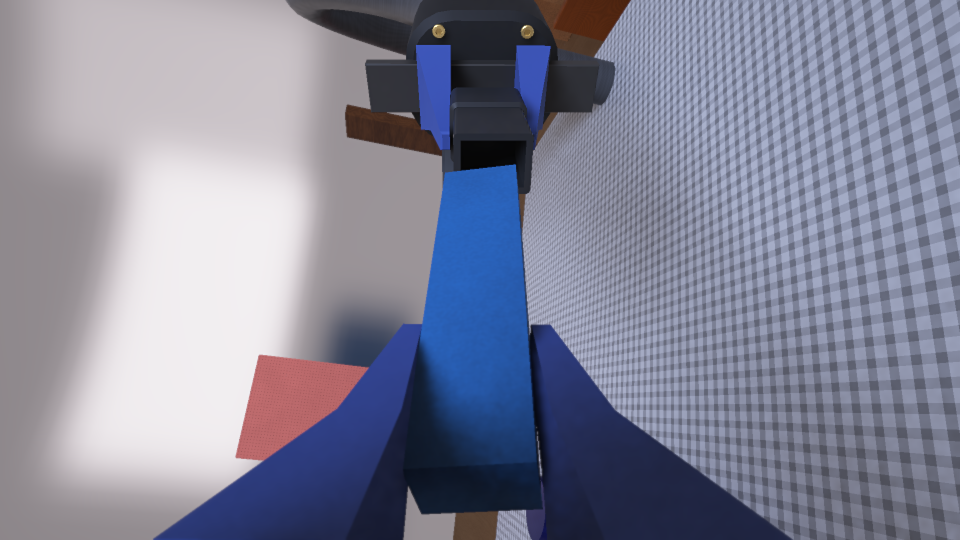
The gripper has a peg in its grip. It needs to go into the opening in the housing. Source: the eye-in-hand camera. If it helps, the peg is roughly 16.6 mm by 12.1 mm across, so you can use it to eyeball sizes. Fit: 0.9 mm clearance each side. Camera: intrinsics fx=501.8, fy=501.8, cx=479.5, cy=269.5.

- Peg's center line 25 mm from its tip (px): (481,255)
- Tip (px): (483,191)

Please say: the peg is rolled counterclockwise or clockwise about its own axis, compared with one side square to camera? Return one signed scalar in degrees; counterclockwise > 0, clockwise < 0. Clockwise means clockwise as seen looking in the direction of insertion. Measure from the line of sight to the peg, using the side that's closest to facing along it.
9

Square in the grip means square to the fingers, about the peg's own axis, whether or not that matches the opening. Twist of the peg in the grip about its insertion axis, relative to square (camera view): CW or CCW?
CCW

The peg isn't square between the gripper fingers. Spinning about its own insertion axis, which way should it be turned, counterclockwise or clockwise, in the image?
clockwise

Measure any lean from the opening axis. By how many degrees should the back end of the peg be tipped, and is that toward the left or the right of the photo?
4°, toward the right.

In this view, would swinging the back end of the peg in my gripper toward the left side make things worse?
Yes

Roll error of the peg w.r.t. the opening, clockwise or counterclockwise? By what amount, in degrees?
9° counterclockwise

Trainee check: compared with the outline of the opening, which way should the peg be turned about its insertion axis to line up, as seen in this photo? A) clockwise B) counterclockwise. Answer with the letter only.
A
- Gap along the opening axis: 24.0 mm

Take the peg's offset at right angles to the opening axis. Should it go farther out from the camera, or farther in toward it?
Farther out from the camera, 2.6 mm.

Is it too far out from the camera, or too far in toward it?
Too far in toward the camera, 2.6 mm.
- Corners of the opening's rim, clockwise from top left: (460,140), (526,140), (523,187), (460,187)
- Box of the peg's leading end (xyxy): [445, 164, 520, 215]
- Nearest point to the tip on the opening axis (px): (498,199)
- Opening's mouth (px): (492,164)
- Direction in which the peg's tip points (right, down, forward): [0.02, -0.64, 0.77]

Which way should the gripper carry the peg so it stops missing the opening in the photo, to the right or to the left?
It should carry it to the right.

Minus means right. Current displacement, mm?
3.3 mm
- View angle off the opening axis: 20°
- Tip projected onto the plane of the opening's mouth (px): (480,157)

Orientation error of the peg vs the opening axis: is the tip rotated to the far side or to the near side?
Near side

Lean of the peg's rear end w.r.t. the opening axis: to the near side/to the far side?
Far side
